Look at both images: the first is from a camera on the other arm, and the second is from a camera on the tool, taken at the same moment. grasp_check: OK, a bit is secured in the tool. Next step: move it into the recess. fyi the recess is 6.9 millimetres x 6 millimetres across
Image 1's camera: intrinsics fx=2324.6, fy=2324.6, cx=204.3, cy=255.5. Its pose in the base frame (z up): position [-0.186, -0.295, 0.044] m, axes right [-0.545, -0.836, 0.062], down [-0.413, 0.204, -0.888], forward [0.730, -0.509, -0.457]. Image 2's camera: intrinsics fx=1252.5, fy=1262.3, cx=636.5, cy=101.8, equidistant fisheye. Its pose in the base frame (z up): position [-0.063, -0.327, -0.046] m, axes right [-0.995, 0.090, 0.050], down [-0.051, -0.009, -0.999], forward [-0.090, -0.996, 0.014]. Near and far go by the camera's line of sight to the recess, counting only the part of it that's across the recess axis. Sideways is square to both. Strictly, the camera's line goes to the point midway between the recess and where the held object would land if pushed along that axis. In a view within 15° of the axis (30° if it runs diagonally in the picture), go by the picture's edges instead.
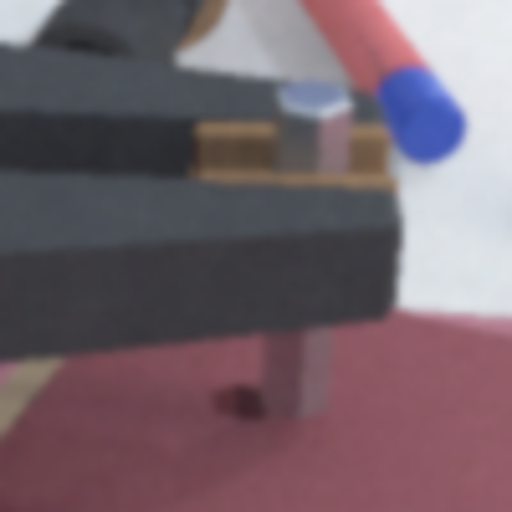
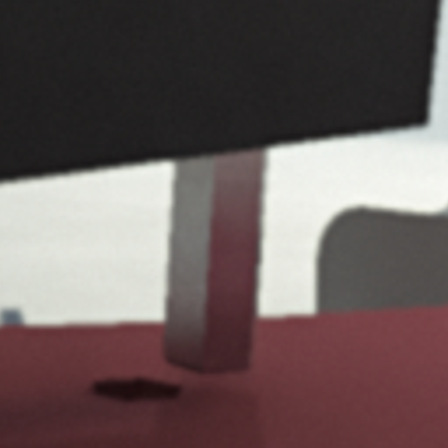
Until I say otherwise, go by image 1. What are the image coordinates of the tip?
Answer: (293, 402)
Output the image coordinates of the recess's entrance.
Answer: (244, 401)
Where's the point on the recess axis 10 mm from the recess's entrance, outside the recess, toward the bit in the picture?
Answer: (252, 305)
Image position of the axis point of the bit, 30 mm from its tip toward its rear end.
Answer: (313, 108)
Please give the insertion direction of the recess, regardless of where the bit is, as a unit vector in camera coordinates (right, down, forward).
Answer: [-0.06, 0.89, 0.46]
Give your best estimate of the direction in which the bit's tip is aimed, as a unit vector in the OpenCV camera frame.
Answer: [-0.04, 0.85, 0.53]
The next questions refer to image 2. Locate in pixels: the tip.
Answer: (209, 361)
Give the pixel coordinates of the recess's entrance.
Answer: (134, 389)
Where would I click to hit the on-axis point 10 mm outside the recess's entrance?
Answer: (135, 231)
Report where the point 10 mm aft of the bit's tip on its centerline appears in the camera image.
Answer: (218, 207)
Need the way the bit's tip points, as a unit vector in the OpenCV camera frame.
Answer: [-0.11, 0.99, 0.05]
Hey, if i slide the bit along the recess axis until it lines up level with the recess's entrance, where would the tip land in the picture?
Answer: (209, 388)
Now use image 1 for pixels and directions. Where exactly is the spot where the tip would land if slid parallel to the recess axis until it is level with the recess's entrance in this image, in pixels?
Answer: (291, 419)
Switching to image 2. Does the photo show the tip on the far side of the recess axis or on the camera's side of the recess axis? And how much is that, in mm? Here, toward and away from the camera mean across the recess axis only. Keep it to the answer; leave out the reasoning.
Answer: far side, 1 mm
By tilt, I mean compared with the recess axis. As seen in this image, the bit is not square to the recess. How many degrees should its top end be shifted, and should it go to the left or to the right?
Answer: 2 degrees, to the left
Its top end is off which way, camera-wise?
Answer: Toward the camera.
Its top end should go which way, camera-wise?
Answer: Away from the camera.
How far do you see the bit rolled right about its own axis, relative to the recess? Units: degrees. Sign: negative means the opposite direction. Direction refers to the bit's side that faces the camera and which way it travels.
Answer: -2
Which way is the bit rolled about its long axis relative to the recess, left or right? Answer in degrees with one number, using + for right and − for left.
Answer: -2
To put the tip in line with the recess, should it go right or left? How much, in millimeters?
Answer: left, 5 mm
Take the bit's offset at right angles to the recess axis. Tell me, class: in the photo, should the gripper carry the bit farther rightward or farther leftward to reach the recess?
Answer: It should carry it farther leftward.
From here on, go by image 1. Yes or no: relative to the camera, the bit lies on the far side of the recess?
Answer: No
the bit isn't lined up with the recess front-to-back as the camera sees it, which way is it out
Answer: forward, toward the camera
